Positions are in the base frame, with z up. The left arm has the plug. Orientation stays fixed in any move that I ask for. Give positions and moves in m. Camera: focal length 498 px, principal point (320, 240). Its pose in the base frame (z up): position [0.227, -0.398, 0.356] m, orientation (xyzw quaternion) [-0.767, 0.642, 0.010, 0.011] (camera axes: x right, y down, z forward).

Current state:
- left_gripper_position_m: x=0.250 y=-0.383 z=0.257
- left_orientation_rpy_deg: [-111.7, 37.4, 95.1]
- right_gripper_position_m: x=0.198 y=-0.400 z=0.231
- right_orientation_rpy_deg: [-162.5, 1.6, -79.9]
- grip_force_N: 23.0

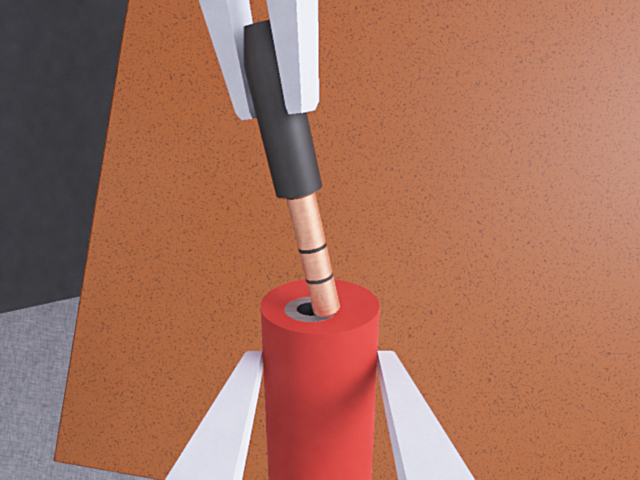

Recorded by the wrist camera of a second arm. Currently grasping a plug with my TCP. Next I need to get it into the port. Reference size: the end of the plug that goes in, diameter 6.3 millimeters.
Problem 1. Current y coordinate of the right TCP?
-0.400 m
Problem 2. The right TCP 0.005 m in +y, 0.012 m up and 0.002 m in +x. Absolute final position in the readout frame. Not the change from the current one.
x=0.200 y=-0.395 z=0.243
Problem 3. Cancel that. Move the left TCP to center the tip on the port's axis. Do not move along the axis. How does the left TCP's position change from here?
x=0.000 y=0.004 z=-0.002
